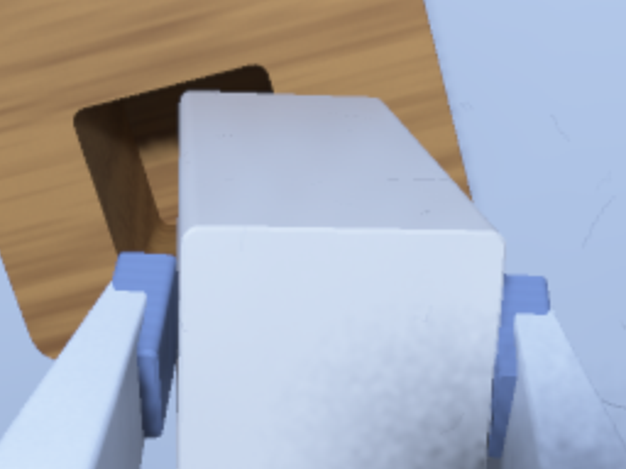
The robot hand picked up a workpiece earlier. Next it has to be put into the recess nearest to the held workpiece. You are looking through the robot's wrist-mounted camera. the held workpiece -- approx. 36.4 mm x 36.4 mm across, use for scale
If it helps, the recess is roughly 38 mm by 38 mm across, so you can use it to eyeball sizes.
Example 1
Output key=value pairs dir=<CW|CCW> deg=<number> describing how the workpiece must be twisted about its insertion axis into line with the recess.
dir=CCW deg=18.0
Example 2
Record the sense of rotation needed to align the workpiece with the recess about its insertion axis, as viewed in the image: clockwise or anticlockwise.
anticlockwise
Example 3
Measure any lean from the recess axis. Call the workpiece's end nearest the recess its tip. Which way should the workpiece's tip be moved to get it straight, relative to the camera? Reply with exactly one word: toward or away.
toward
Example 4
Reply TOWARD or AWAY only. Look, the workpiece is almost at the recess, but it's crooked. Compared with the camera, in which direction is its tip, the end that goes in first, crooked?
AWAY
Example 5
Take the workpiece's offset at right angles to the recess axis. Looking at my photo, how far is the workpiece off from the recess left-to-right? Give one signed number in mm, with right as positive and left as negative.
+15.4 mm
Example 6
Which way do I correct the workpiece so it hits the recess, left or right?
left
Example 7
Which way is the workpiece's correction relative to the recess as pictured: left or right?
Left
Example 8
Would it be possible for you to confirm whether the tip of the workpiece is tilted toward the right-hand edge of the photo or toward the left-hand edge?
It is tilted toward the left-hand edge.
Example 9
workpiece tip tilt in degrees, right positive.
-6.7
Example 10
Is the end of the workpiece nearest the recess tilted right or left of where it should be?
left
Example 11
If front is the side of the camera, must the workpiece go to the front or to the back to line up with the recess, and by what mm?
To the back, 6.1 mm.
